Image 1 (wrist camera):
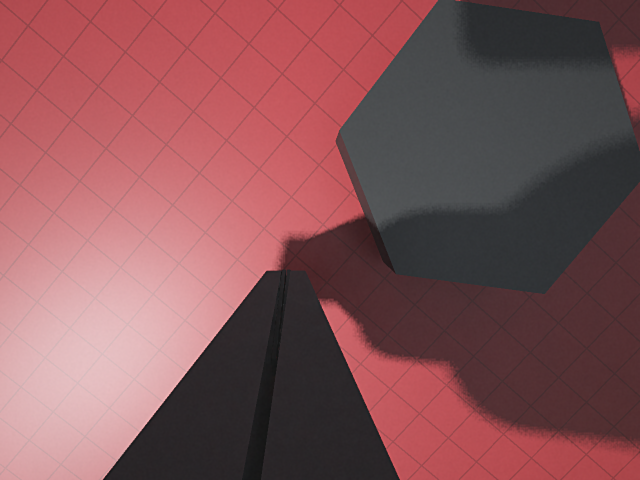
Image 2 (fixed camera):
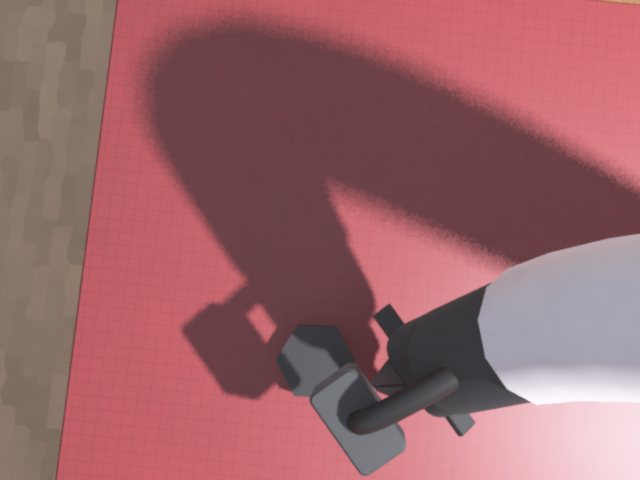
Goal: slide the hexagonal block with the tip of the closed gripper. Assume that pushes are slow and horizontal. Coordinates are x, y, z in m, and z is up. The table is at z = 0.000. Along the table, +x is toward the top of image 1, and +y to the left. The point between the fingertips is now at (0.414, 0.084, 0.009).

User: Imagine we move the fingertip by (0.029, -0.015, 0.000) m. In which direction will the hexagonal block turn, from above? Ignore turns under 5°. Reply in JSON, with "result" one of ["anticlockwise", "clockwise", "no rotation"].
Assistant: {"result": "clockwise"}
